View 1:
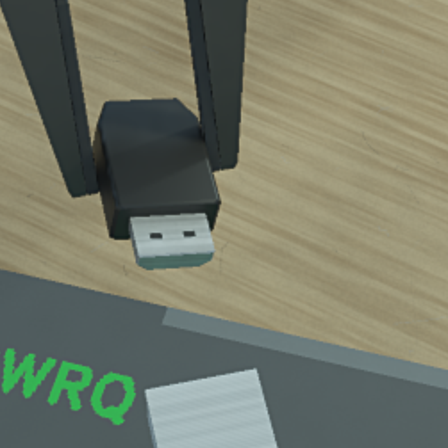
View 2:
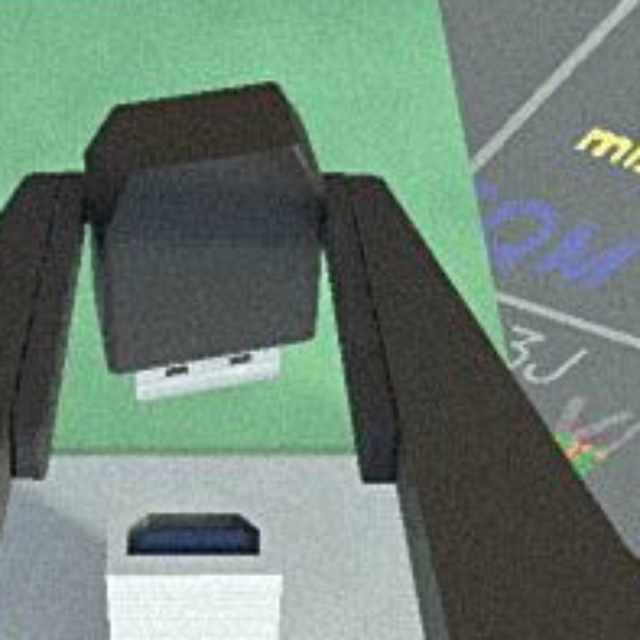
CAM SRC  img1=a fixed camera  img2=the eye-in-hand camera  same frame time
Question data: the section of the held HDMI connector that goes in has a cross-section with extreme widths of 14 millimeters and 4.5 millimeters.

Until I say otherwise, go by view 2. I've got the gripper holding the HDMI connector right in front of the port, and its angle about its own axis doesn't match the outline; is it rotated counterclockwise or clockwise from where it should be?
It's rotated 11.3° counterclockwise from where it should be.
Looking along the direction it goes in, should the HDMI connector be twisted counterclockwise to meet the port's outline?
No.
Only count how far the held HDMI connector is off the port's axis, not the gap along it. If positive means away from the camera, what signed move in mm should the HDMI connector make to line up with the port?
-1.7 mm
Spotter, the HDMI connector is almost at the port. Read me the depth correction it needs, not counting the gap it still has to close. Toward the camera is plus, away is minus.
+1.7 mm
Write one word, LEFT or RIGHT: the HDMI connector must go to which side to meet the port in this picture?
LEFT
